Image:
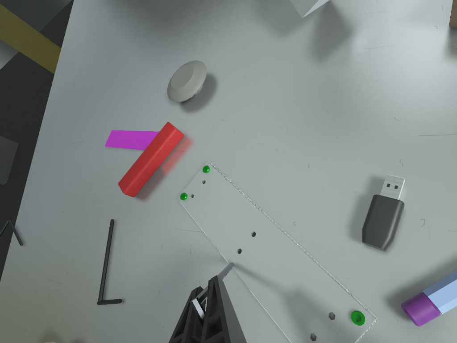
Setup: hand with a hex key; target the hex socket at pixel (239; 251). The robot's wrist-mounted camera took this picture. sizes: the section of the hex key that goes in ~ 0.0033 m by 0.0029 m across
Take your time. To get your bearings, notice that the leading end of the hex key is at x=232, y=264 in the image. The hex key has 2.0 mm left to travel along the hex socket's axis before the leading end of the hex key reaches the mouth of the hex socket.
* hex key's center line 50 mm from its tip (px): x=210, y=287

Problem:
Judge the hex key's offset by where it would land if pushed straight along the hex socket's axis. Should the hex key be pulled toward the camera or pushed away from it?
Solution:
pulled

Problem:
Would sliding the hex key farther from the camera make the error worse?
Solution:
Yes

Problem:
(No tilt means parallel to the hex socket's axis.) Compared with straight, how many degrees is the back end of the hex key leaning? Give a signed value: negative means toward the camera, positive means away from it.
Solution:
-22.4°

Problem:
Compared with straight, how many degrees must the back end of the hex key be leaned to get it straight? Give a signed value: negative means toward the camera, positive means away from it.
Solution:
+22.4°
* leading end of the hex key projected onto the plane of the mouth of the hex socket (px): x=233, y=264

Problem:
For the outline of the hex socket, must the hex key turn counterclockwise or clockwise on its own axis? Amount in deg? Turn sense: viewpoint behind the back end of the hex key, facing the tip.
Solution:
Hard to tell from this view: somewhere between 15.0° clockwise and 36.0° counterclockwise. I'd look again from closer, or from another side.

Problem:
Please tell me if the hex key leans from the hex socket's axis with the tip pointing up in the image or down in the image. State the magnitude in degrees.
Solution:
up, 12.0°

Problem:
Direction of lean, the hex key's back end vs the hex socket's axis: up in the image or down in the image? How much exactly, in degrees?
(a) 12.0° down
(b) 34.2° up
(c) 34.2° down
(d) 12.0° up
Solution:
a
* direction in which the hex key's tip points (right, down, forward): [0.20, 0.13, 0.97]
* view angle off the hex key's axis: 15.7°
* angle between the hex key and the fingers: 30.7°
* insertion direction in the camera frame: [0.51, 0.37, 0.78]
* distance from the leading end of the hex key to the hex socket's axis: 9.0 mm
